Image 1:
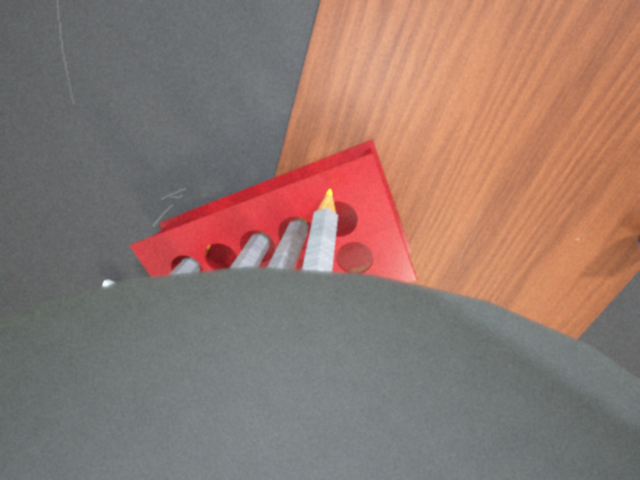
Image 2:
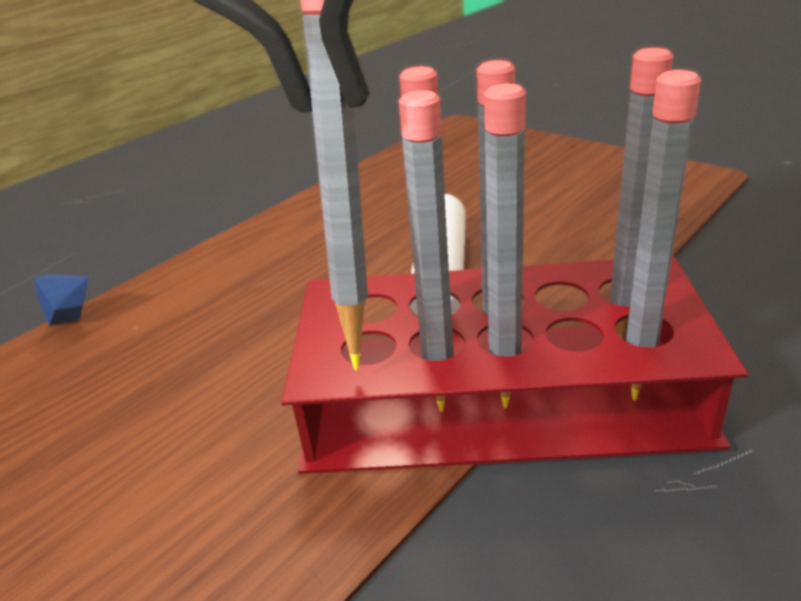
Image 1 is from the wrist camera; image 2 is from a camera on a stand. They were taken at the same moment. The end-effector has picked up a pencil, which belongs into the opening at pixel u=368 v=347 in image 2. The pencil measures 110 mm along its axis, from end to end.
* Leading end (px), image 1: [329, 190]
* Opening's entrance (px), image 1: [338, 219]
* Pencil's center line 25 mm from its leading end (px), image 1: [324, 221]
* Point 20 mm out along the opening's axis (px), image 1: [334, 238]
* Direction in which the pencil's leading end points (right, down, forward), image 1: [0.10, -0.58, 0.81]
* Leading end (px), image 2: [356, 369]
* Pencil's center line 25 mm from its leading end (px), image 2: [349, 293]
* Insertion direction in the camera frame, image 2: [0.08, 0.83, 0.56]
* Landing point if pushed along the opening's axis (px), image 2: [358, 379]
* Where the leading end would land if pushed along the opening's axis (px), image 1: [330, 187]

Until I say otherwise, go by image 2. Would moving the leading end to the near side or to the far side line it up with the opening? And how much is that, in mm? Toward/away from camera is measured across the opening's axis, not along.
15.2 mm to the far side

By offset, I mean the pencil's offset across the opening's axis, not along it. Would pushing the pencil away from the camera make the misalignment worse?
No

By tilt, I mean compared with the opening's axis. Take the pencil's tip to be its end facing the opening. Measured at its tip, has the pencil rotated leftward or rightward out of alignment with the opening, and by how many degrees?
Leftward, 3°

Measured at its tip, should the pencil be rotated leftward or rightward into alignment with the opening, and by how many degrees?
Rightward, 3°

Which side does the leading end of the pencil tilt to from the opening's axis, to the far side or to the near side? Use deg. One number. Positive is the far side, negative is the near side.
-9

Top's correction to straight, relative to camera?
9° toward the camera.
